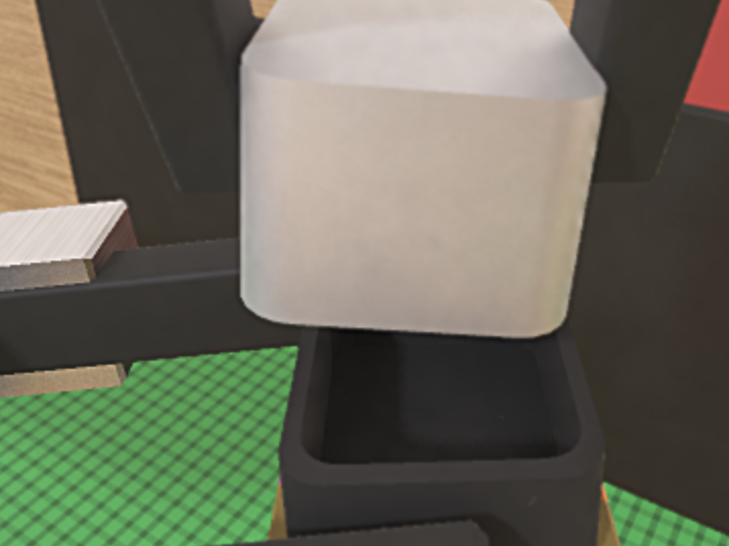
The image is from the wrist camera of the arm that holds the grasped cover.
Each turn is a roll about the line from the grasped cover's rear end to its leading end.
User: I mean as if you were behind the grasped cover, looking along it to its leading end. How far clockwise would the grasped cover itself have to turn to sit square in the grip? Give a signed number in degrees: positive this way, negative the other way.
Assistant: 0
